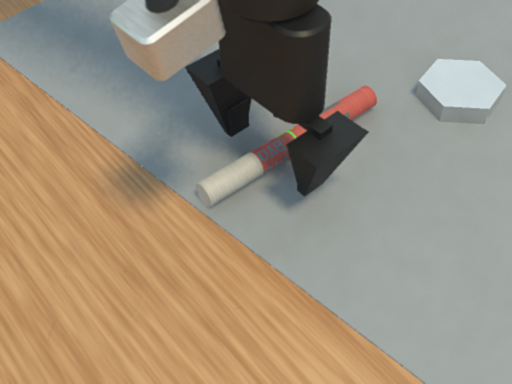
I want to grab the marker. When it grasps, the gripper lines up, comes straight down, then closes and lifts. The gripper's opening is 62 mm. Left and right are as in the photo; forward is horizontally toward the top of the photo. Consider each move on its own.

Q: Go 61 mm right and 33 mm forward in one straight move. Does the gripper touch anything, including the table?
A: No

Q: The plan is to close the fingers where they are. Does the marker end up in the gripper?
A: Yes.

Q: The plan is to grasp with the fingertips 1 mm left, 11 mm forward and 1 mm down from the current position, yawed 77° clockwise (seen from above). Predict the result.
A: A finger hits the marker on the way in.

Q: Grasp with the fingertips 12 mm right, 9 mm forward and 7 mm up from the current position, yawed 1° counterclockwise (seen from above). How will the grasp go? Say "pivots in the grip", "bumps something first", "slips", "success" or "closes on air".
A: slips

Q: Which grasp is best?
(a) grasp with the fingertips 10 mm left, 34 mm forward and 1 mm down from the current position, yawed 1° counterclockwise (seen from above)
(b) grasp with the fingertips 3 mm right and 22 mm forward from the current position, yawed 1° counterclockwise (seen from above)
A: (b)

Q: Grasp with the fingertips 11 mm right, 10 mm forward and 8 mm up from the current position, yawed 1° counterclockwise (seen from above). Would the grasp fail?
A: Yes.

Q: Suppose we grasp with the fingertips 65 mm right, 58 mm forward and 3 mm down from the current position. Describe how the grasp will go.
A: It's held firmly, and lifts cleanly.

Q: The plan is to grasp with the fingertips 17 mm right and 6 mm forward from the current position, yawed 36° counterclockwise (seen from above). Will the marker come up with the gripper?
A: Yes

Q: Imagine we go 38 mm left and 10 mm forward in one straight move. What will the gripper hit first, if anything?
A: The marker

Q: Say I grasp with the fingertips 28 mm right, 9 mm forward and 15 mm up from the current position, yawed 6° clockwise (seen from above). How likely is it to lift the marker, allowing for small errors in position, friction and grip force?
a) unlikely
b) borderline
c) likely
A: a

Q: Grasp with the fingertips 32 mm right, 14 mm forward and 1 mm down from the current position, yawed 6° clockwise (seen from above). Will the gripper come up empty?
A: No

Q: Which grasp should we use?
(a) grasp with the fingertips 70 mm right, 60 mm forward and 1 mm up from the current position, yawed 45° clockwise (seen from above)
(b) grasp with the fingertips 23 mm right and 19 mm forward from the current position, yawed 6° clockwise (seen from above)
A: (b)

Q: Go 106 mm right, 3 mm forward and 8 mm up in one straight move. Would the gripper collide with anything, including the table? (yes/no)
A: yes
